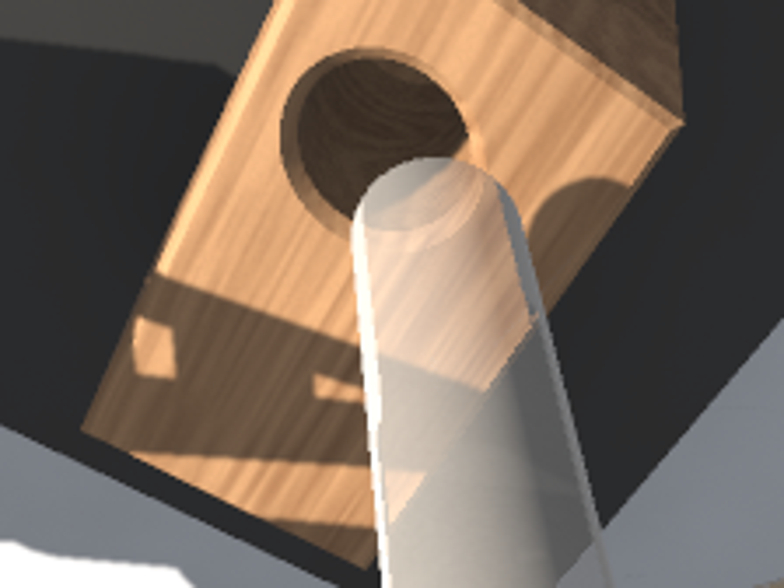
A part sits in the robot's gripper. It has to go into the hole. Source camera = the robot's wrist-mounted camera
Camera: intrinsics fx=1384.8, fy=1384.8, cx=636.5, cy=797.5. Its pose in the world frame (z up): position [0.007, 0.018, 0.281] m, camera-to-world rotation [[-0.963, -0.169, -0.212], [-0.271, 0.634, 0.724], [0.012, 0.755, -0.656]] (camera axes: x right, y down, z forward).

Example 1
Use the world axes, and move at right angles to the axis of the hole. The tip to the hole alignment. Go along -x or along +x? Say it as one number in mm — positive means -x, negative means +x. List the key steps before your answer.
Move right ≈ -8.6 mm, along [-1.00, 0.04, 0.00]
Move to the far side ≈ -0.7 mm, along [0.04, 1.00, 0.00]
x: -8.6 × -1.0 + -0.7 × 0.04 = 8.6 mm
Answer: -8.6

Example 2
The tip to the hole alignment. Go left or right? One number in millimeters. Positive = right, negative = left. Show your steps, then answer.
Tip at (438, 239), hole at (383, 155)
Gap along the axis ≈ 15.5 mm
Pushed straight in, it lands at (448, 181)
Its miss has a component of 68.7 px right
Scale that way ≈ 7.98 px/mm
Offset = 68.7 / 7.98 = 8.6 mm
Answer: -8.6

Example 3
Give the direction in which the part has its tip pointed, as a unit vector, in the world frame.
[0.16, 0.04, -0.99]

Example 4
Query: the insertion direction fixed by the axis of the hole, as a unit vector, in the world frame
[0.00, 0.00, -1.00]

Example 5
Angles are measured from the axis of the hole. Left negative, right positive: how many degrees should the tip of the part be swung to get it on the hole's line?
9°
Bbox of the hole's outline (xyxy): [295, 64, 469, 238]
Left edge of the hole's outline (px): (295, 129)
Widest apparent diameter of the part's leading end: 155 px
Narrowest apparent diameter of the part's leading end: 147 px
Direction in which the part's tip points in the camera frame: [-0.18, -0.74, 0.65]
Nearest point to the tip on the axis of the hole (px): (369, 213)
